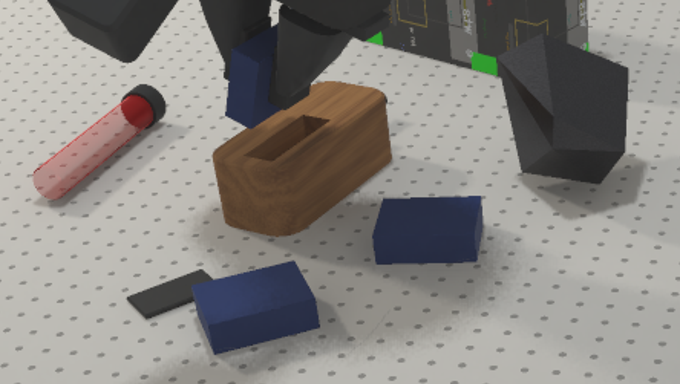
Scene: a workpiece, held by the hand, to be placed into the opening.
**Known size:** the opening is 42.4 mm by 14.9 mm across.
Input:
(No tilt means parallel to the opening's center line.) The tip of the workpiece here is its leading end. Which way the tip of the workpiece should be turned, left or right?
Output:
It should be turned to the right.

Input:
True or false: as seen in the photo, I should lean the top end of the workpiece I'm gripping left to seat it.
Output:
True

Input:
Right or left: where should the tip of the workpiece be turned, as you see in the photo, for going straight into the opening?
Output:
right

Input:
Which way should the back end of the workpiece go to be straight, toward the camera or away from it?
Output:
Away from the camera, by 11°.

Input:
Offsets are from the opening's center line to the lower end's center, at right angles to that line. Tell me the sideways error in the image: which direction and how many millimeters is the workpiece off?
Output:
Left, 6.0 mm

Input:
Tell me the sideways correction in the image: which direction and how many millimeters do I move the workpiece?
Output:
Right, 6.0 mm

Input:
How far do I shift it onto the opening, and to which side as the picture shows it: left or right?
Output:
6.0 mm to the right

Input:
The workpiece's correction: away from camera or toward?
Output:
Toward the camera.

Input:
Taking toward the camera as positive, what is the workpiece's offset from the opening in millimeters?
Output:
-3.6 mm
